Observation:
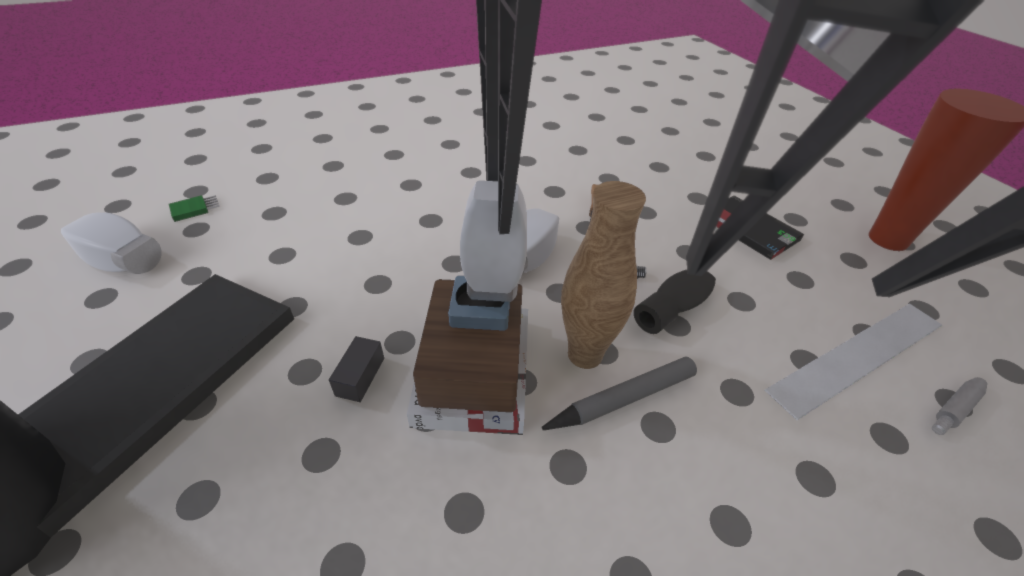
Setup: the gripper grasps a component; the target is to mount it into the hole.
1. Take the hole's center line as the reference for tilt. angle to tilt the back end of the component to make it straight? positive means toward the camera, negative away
+3.3°

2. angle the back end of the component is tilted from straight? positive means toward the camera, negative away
-3.3°

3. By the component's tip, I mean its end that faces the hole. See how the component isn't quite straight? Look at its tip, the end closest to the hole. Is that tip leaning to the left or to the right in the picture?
Left

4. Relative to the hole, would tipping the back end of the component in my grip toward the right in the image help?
No

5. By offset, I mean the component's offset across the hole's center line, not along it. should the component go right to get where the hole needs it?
no

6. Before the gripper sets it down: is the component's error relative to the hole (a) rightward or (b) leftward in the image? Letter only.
a
